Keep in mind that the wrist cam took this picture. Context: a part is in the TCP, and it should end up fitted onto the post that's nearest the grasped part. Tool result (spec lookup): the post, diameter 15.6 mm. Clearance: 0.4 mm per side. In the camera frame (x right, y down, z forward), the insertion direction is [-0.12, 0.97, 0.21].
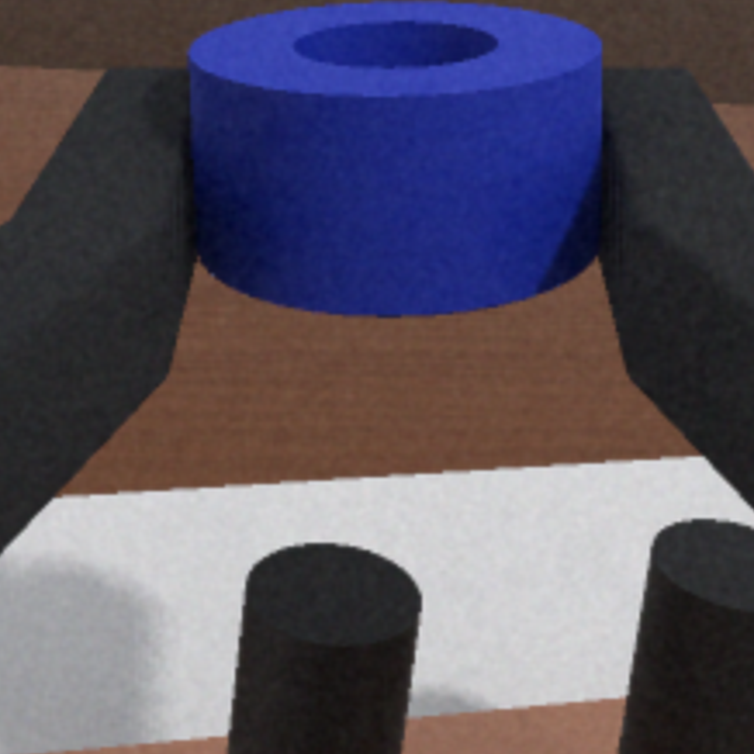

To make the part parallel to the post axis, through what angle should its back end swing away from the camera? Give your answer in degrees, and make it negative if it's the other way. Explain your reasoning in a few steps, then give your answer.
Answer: If it were straight, the part would be seen about 69° from end-on
It's seen about 70° from end-on
Its back end leans 70 - 69 = 1° away from the camera, so its leading end points towards the camera
Answer: -1
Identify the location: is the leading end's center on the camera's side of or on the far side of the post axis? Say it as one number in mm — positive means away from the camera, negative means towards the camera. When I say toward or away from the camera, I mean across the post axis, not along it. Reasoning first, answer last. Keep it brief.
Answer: Leading end at [398, 242], post at [333, 591]
Gap along the axis ≈ 34.2 mm
Pushed straight on, it lands at [351, 616]
Its miss has a component of 21.7 px towards the camera
Scale that way ≈ 6.64 px/mm
Offset = 21.7 / 6.64 = 3.3 mm
Answer: -3.3
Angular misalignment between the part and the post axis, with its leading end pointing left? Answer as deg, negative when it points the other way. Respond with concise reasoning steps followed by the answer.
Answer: Leading end at [398, 242]
10 mm back along its center line: [396, 123]
If it were straight, that would be at [413, 126]
The difference has a component of 16.9 px left
At about 12.41 px/mm, that's 16.9 / 12.41 = 1.4 mm
Its back end leans asin(1.4 / 10) = 8° that way, so its leading end points right
Answer: -8
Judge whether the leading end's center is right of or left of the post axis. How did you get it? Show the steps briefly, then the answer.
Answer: Leading end at [398, 242], post at [333, 591]
Gap along the axis ≈ 34.2 mm
Pushed straight on, it lands at [351, 616]
Its miss has a component of 20.7 px right
Scale that way ≈ 11.54 px/mm
Offset = 20.7 / 11.54 = 1.8 mm
Answer: Right
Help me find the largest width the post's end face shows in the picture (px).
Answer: 177 px
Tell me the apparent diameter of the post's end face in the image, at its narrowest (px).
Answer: 101 px
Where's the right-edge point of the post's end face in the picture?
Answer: [422, 603]
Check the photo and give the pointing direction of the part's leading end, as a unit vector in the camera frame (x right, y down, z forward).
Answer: [0.02, 0.98, 0.17]
